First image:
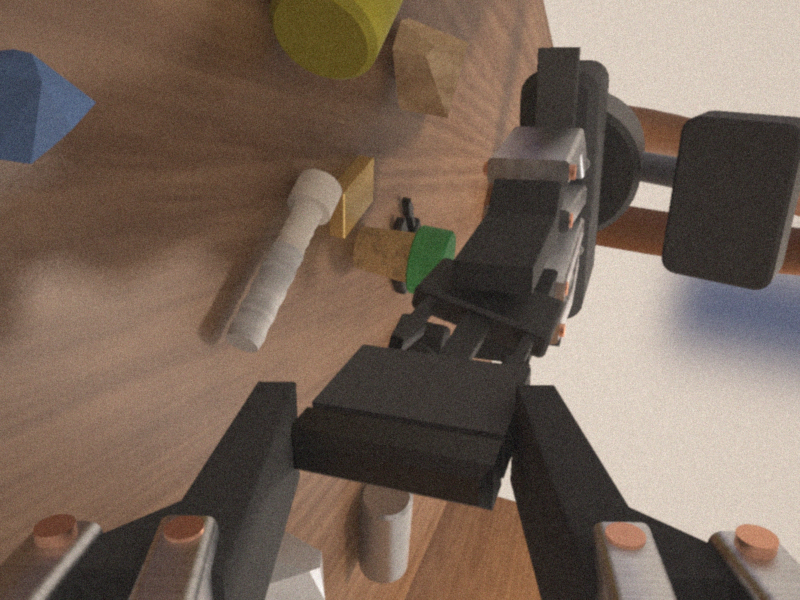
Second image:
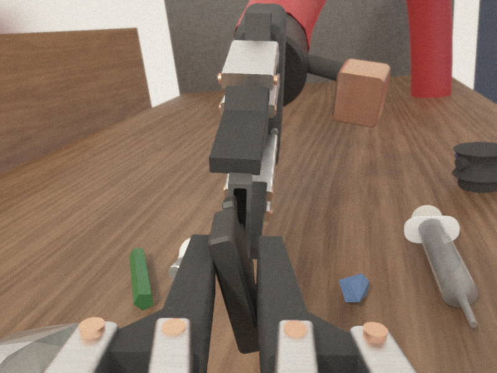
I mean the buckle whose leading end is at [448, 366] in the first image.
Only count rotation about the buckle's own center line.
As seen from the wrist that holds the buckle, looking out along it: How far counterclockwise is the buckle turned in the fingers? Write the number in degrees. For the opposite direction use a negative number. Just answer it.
16
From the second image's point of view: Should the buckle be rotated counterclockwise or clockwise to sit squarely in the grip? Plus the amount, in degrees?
Clockwise, 16 degrees
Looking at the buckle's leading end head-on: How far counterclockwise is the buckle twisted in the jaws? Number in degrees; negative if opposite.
-16
